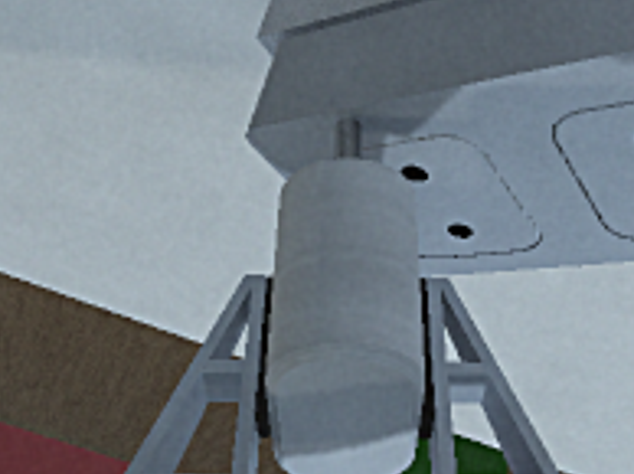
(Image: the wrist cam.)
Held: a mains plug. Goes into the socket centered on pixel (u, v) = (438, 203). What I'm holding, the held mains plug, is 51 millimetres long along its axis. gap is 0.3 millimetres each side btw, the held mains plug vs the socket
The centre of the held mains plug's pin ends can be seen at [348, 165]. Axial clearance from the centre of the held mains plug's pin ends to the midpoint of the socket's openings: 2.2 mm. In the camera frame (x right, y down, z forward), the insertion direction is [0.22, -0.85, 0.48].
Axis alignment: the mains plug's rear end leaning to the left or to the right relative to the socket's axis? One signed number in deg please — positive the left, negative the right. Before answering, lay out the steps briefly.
Leading end at [348, 165]
50 mm back along its center line: [344, 423]
If it were straight, that would be at [271, 438]
The difference has a component of 69.4 px to the right
At about 6.96 px/mm, that's 69.4 / 6.96 = 10.0 mm
Its rear end leans asin(10.0 / 50) = 12° that way, so its leading end points to the left
=> -12
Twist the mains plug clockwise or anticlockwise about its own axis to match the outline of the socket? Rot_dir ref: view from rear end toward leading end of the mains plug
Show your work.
Across its leading end, its midline runs from [336, 165] to [360, 165]
Matched to the socket, that would run from [337, 169] to [358, 161]
So it's rolled about 31° clockwise
=> anticlockwise
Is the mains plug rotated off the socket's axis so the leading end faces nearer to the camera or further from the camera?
further
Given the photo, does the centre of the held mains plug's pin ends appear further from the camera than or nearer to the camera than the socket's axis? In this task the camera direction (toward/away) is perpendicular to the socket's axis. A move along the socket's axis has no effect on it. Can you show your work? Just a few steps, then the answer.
Leading end at [348, 165], socket at [438, 203]
Gap along the axis ≈ 2.2 mm
Pushed straight in, it lands at [351, 155]
Its miss has a component of 26.0 px nearer to the camera
Scale that way ≈ 3.05 px/mm
Offset = 26.0 / 3.05 = 8.5 mm
=> nearer
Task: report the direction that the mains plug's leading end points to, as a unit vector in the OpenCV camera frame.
[0.00, -0.78, 0.63]
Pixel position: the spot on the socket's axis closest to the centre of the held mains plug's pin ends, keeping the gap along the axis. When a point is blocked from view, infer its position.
[436, 213]
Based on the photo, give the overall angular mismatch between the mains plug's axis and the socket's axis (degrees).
16°
